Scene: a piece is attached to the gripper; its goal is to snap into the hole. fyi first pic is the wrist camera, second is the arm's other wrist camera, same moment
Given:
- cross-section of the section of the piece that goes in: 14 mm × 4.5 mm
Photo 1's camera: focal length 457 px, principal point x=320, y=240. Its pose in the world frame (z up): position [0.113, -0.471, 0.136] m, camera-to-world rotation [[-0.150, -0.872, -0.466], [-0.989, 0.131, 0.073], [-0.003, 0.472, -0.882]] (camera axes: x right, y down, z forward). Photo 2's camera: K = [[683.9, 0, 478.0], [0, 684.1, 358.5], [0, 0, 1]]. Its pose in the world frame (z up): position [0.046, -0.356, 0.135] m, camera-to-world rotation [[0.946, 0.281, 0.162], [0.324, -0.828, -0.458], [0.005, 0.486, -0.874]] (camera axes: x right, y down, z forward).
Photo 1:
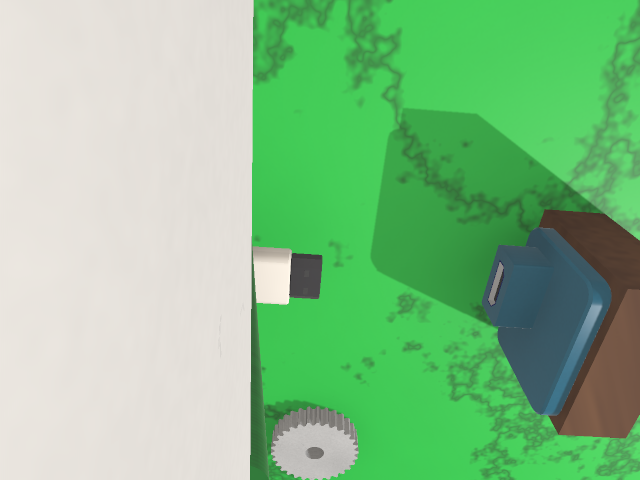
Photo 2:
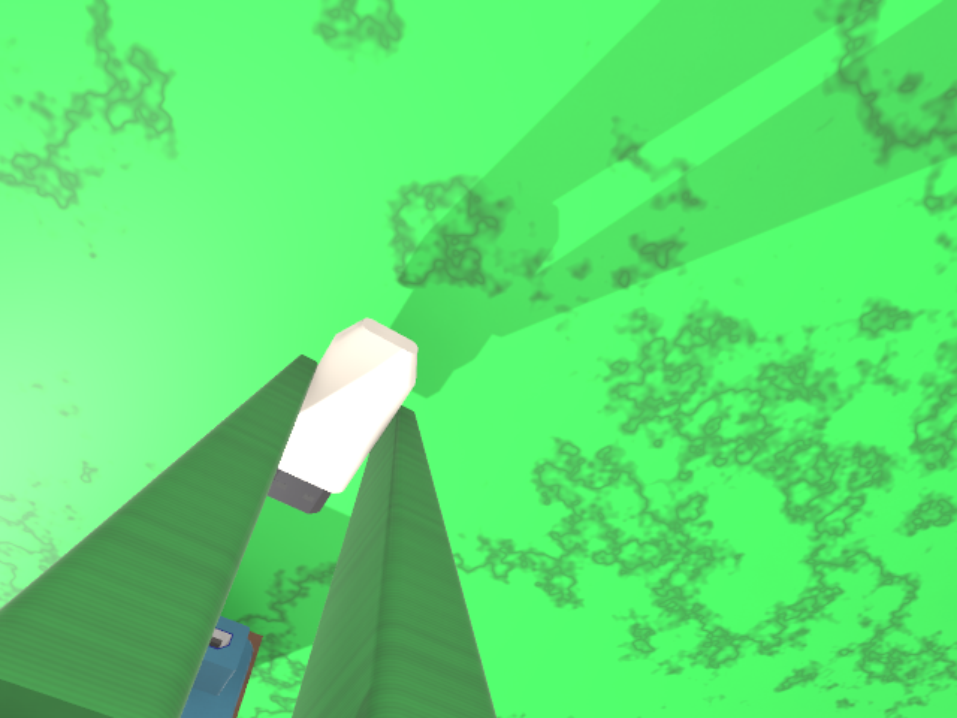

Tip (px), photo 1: x=320, y=279
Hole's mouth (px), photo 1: x=496, y=285
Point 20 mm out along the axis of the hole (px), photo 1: x=431, y=281
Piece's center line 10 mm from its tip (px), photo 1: x=286, y=277
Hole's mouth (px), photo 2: x=201, y=632
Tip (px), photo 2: x=289, y=498
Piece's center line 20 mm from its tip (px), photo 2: x=330, y=432
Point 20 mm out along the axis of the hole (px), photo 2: x=232, y=583
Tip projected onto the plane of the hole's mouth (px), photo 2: x=197, y=643
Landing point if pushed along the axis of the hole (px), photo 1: x=500, y=291
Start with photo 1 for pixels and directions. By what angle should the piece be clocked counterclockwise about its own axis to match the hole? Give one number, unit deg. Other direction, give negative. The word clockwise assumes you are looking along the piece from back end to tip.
0.6
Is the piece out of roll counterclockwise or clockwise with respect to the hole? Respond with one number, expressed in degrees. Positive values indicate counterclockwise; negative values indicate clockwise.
-0.6
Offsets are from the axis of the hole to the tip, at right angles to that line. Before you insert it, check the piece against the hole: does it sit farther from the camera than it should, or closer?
Closer
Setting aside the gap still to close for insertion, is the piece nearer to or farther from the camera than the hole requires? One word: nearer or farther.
nearer
